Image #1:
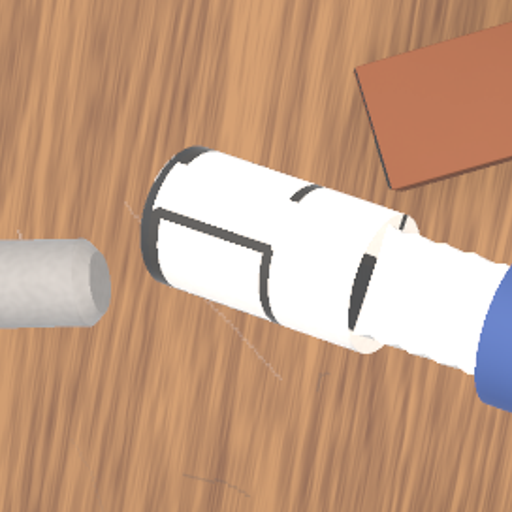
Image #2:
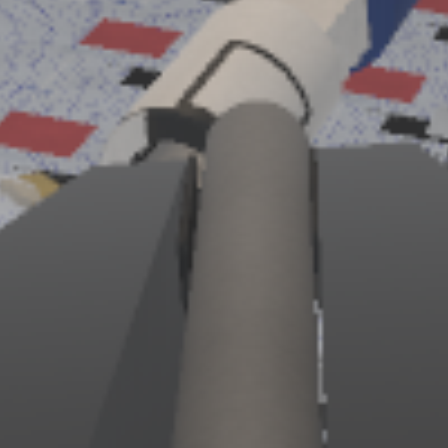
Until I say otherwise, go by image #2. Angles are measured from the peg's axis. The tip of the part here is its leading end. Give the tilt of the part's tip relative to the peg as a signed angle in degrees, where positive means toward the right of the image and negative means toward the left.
-19°

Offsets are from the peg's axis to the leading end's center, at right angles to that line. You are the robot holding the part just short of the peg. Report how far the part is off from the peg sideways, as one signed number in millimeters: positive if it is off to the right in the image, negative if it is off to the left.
-6.1 mm

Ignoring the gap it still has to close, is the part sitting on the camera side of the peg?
No

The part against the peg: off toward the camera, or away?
away

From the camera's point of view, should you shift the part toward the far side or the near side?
The near side

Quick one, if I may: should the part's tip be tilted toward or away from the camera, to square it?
Toward

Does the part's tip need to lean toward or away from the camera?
It needs to lean toward the camera.
